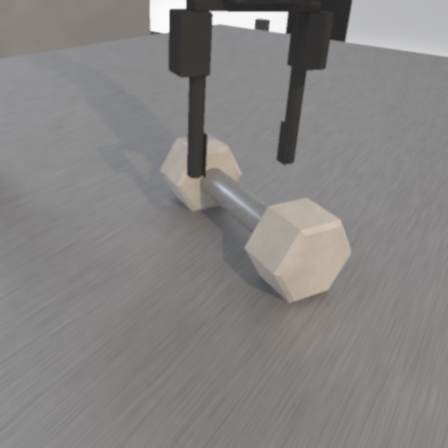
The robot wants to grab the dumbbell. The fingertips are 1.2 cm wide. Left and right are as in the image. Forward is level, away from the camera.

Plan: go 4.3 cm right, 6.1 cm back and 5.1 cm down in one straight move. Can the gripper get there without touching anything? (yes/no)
no
